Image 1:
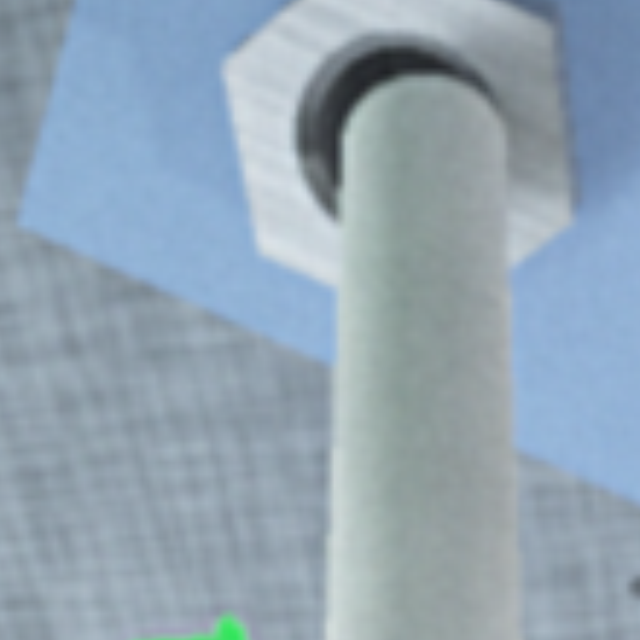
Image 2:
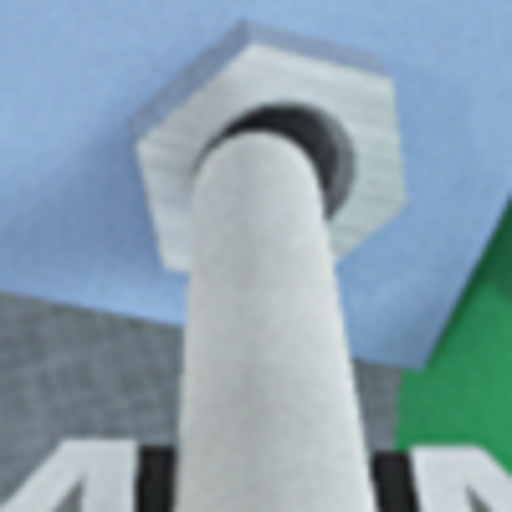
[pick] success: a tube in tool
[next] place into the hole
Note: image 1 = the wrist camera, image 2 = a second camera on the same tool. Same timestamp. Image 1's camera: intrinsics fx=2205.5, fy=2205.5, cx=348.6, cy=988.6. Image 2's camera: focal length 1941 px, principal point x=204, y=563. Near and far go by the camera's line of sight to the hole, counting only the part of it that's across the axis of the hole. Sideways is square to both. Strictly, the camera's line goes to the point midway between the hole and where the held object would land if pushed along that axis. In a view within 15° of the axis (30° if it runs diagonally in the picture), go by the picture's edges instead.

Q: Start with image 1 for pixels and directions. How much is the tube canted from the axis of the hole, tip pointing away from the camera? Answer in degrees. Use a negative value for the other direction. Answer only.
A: -9
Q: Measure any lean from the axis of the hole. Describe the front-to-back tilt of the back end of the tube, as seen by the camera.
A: Leaning away from the camera
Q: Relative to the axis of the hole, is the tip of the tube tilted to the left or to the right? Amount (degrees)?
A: 18° left
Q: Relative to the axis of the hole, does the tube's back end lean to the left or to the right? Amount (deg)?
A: 18° right
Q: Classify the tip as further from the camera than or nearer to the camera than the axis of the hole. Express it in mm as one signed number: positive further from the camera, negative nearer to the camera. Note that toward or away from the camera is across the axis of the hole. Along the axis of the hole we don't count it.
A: -1.6
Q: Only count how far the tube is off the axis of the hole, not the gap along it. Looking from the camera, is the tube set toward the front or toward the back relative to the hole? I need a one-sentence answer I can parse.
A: It is set toward the front.
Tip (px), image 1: x=424, y=148
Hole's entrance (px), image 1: x=398, y=143
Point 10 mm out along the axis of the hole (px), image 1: x=367, y=193
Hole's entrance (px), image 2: x=275, y=175
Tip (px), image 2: x=255, y=195
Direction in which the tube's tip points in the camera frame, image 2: [0.01, -0.42, 0.91]
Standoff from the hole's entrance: 2.1 mm
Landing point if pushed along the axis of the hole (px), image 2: x=250, y=183
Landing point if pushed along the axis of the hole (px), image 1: x=430, y=138
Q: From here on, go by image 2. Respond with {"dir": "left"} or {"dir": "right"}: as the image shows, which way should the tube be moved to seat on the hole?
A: {"dir": "right"}
